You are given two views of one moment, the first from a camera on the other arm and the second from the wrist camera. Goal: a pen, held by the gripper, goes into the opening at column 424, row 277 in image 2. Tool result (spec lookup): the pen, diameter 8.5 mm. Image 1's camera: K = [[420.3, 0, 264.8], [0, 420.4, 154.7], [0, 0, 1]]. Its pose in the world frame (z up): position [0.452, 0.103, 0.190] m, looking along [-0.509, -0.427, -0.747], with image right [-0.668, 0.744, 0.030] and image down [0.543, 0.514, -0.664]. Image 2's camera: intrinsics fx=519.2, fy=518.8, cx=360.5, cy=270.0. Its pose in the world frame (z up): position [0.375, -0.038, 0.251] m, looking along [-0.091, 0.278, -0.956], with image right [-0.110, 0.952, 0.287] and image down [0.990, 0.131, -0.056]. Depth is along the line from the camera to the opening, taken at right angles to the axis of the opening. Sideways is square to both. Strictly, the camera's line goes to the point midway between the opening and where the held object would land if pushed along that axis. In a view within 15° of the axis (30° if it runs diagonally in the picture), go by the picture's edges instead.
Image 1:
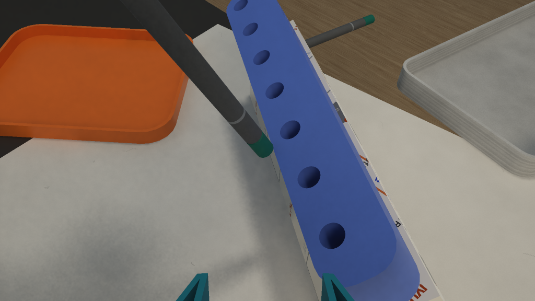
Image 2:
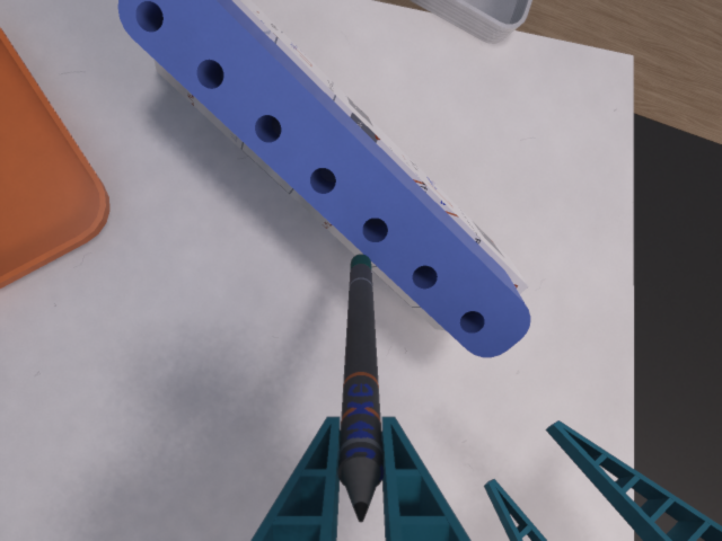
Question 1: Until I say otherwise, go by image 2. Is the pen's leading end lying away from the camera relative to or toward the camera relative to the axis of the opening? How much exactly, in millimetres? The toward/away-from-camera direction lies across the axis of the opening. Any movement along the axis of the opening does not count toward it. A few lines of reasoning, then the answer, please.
Image 2: leading end at [360, 263], opening at [424, 277]
Image 1: leading end at [265, 150], opening at [308, 177]
Let g be the gap along the axis, d the offset away from image 2's camera, and s the offset to the right in image 2
s ≈ -26.2 mm
In image 2 it looks -9.1 mm out along the axis: 0.34 g + 0.92 d + 0.17 s = -9.1
In image 1 it looks 21.7 mm out along the axis: 0.59 g - 0.37 d - 0.71 s = 21.7
Solving: g = 1.7 mm, d = -5.7 mm
=> toward, 5.7 mm
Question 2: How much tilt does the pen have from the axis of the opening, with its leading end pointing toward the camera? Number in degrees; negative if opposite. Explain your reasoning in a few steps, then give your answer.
If it were straight, the pen would be seen about 19° from end-on
It's seen about 18° from end-on
Its back end leans 19 - 18 = 1° toward the camera, so its leading end points away from the camera
=> -1
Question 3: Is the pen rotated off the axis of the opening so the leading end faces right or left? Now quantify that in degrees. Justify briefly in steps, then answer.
Leading end at [360, 263]
50 mm back along its center line: [360, 312]
If it were straight, that would be at [350, 312]
The difference has a component of 10.9 px right
At about 3.16 px/mm, that's 10.9 / 3.16 = 3.4 mm
Its back end leans asin(3.4 / 50) = 4° that way, so its leading end points left
=> left, 4 degrees
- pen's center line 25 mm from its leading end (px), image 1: [240, 120]
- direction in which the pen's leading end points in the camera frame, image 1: [0.41, 0.48, 0.78]
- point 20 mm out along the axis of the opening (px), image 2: [427, 295]
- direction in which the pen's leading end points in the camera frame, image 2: [0.00, -0.33, 0.95]
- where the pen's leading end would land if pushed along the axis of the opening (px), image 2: [361, 262]
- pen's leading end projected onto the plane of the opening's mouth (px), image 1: [267, 152]
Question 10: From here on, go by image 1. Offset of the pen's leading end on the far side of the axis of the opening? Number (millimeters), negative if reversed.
+26.1
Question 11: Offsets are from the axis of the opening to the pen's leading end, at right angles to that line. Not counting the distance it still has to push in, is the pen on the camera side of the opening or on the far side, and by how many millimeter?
On the far side, 26.1 mm.
